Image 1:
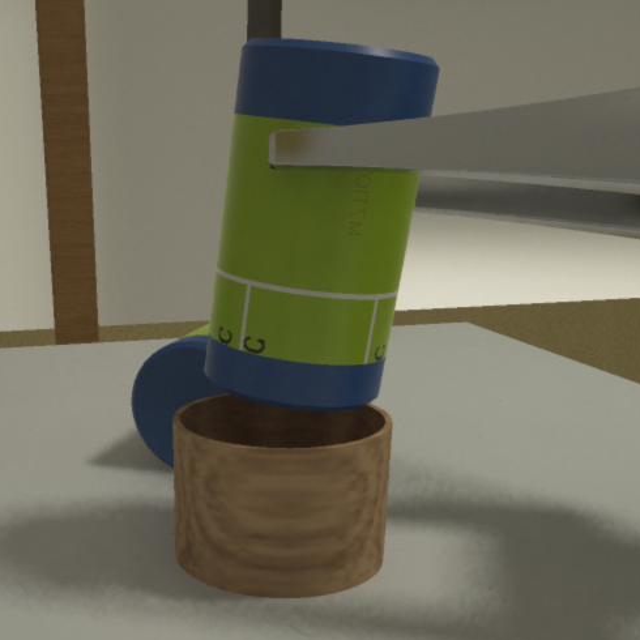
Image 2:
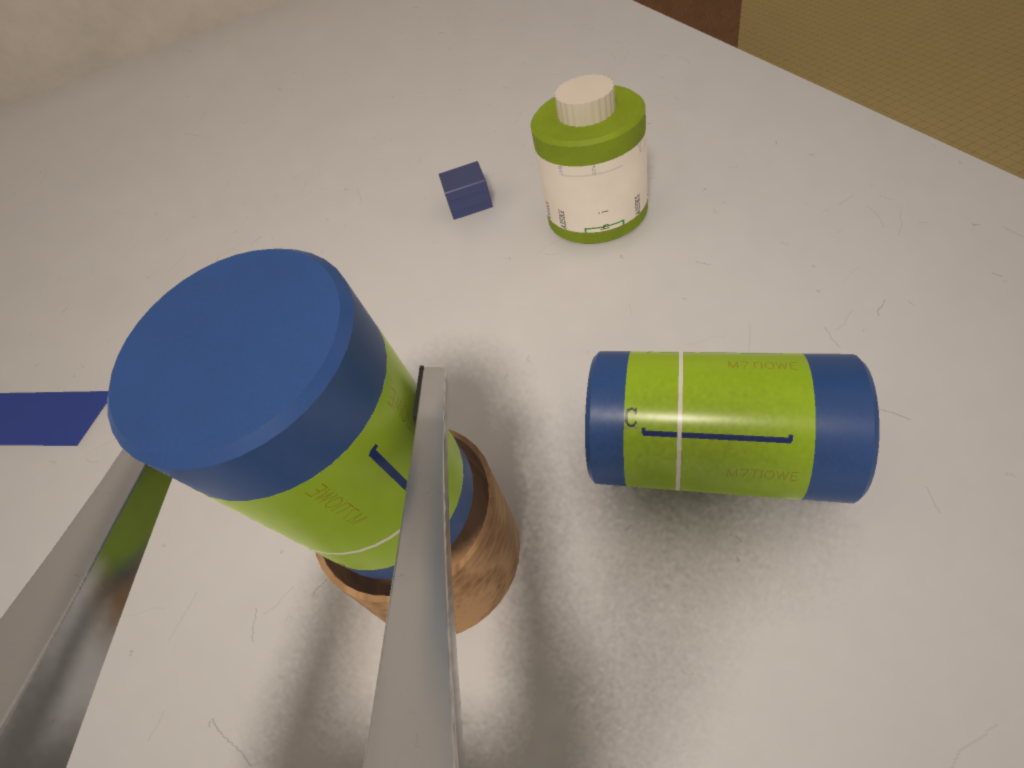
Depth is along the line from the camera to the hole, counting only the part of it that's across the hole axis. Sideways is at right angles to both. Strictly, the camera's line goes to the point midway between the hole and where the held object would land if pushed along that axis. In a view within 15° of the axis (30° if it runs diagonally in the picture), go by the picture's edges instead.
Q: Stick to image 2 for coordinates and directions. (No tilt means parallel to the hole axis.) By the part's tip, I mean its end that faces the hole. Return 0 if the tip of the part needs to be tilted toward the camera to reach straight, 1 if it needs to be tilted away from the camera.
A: 0

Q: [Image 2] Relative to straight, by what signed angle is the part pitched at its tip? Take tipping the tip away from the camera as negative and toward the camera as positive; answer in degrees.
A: -5°

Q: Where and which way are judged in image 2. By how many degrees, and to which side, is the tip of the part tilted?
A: 4° to the right

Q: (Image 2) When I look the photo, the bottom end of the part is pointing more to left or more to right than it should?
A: right

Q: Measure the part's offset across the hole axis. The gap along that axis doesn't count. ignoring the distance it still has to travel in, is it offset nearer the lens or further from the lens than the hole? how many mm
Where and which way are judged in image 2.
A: nearer the lens, 3 mm

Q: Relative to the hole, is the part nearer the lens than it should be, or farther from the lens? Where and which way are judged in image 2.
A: Nearer
